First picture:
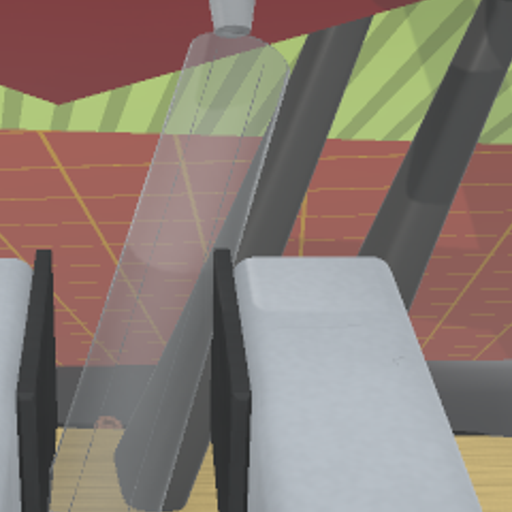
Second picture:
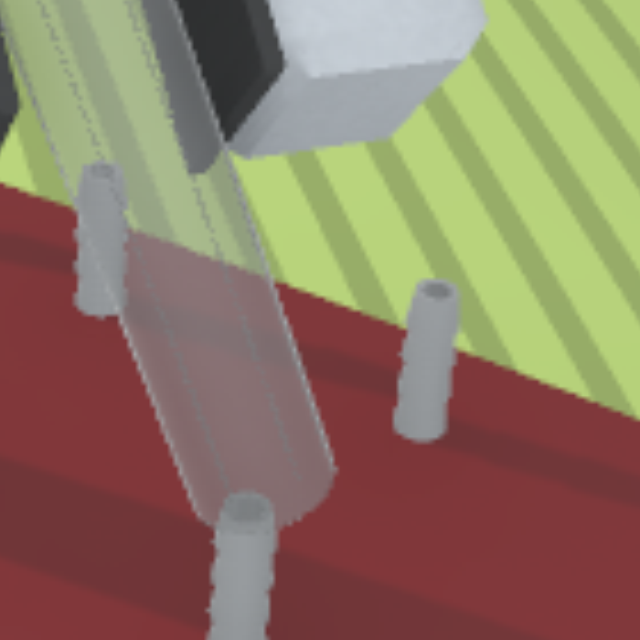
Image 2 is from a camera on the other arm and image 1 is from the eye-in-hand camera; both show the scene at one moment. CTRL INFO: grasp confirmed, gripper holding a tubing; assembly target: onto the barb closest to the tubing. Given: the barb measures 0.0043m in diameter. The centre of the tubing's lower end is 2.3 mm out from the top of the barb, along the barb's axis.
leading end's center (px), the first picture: [240, 58]
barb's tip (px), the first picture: [232, 31]
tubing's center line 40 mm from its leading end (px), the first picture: [114, 461]
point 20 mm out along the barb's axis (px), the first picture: [237, 239]
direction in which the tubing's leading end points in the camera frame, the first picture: [0.30, -0.88, 0.36]
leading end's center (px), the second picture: [264, 487]
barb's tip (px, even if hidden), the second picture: [247, 507]
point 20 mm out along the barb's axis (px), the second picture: [266, 261]
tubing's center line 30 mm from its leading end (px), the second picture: [121, 100]
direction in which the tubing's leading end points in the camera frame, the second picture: [0.33, 0.67, 0.66]
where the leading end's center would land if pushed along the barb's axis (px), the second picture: [262, 514]
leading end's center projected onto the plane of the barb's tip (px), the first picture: [239, 35]
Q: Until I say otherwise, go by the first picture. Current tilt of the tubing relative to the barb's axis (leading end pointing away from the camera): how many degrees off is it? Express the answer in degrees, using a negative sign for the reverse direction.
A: +11
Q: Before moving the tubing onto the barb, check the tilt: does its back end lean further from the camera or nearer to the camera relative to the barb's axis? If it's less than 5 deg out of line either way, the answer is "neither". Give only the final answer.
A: nearer
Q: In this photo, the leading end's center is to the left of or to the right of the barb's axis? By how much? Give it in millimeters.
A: right, 0.6 mm
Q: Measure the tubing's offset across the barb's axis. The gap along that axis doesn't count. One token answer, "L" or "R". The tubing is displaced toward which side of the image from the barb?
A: R
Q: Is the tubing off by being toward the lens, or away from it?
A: Away from the lens, 1.0 mm.
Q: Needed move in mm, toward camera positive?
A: 1.0 mm
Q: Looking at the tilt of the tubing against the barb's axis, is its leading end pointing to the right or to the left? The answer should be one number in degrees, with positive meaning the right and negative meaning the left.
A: +16
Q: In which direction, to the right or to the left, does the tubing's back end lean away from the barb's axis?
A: left
